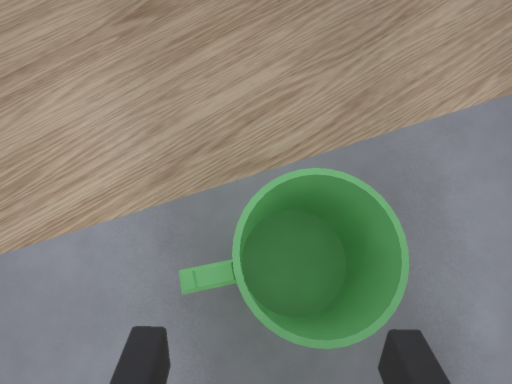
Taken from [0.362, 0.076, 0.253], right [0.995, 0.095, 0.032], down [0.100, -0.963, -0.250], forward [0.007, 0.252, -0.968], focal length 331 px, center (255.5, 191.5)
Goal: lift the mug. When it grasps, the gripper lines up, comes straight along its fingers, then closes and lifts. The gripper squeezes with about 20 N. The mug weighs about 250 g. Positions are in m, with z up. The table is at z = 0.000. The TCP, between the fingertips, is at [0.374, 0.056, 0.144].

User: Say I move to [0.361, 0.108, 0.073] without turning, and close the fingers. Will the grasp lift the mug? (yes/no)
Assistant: yes

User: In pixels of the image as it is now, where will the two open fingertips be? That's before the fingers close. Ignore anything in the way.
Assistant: [189, 216] and [307, 218]

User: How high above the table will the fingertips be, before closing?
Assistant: 0.073 m

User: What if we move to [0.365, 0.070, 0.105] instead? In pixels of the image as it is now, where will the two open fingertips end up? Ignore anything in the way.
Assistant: [175, 290] and [326, 292]

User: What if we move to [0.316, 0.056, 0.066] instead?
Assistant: [92, 306] and [215, 308]

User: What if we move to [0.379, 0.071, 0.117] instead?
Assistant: [204, 294] and [368, 297]
